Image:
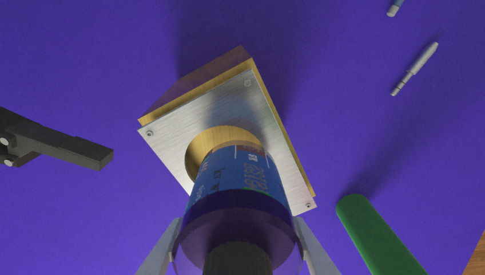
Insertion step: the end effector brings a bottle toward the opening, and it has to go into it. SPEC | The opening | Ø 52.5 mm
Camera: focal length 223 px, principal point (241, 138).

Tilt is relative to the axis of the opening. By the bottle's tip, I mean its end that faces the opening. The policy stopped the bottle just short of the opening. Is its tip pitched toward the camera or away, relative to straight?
Its tip is pitched away from the camera.
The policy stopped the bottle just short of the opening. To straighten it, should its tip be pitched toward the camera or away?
Its tip should be pitched toward the camera.
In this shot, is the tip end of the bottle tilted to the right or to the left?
It's tilted to the right.
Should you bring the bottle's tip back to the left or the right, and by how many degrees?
The left, 3°
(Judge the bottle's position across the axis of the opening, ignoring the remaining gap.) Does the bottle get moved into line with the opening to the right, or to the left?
left
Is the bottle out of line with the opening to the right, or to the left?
right
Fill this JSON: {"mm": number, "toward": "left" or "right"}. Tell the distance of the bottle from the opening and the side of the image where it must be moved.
{"mm": 8, "toward": "left"}
